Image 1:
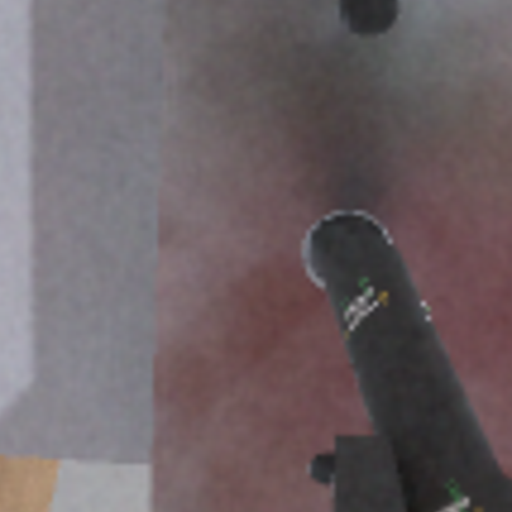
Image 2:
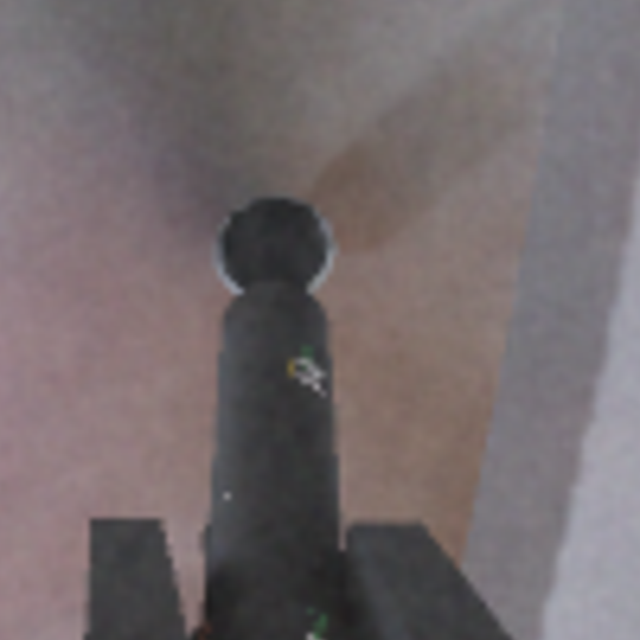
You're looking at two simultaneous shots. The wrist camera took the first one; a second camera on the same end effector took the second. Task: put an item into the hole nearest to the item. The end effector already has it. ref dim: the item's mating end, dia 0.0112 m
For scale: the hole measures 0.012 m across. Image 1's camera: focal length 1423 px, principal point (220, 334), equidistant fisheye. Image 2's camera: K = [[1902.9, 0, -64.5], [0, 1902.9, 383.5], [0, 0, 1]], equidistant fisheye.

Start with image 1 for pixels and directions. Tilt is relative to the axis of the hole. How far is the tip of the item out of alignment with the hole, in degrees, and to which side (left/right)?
7 degrees, left
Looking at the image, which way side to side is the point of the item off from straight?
Left
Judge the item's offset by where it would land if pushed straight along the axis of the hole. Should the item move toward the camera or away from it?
away
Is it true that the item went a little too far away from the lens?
No
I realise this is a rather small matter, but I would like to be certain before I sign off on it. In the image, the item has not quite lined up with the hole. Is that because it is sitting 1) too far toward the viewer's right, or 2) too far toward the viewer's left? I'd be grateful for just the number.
1
